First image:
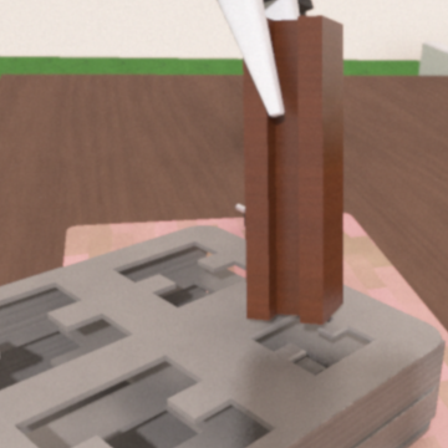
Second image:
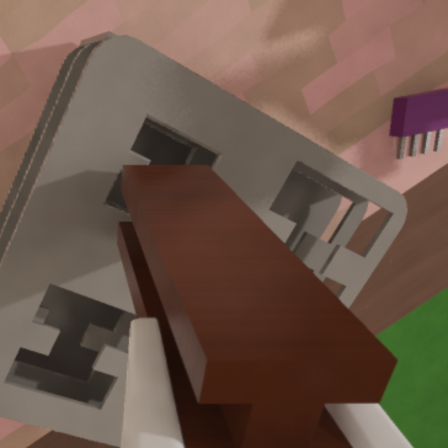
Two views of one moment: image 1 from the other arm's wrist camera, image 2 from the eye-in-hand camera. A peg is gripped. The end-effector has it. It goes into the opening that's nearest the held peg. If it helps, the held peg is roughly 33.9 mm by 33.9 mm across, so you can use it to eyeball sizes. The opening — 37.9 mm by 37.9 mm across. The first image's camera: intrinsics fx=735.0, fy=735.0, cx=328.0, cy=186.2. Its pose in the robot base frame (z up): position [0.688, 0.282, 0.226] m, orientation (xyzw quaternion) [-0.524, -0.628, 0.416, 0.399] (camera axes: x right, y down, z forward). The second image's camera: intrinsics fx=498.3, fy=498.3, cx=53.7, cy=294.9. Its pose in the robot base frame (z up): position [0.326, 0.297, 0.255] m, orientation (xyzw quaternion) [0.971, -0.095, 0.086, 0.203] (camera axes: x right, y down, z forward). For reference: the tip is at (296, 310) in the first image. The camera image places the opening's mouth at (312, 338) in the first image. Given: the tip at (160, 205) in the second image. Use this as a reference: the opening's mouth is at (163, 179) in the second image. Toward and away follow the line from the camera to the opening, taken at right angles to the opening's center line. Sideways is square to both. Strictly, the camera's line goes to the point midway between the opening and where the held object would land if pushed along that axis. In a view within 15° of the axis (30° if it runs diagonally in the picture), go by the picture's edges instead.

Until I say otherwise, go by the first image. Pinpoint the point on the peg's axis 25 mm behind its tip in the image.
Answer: (296, 255)
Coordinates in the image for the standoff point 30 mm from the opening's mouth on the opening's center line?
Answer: (316, 276)
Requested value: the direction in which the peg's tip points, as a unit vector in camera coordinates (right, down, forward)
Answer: [0.00, 0.99, 0.11]
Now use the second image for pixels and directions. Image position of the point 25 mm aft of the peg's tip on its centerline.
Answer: (173, 229)
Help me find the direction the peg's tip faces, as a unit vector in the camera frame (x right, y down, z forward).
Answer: [0.00, -0.50, 0.87]
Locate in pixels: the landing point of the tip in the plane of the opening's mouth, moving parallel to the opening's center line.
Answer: (152, 201)
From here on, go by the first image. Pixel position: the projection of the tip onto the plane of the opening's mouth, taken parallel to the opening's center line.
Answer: (295, 329)
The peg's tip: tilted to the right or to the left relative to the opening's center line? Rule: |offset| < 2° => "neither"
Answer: right
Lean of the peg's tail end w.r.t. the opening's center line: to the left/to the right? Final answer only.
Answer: left
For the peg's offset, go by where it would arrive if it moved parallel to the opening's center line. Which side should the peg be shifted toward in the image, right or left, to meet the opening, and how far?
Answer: Right, 7.5 mm
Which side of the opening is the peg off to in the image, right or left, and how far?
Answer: Left, 7.5 mm
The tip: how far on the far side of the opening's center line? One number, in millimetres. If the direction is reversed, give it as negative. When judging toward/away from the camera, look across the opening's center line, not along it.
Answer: 6.8
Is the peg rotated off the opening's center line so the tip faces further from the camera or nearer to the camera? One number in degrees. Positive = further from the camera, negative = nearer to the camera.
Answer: -13
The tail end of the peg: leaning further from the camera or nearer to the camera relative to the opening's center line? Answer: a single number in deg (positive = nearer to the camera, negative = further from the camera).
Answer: -13
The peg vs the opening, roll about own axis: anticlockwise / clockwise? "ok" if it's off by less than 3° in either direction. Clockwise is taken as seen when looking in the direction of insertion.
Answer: anticlockwise
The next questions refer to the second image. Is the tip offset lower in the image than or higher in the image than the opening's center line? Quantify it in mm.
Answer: 10.1 mm lower
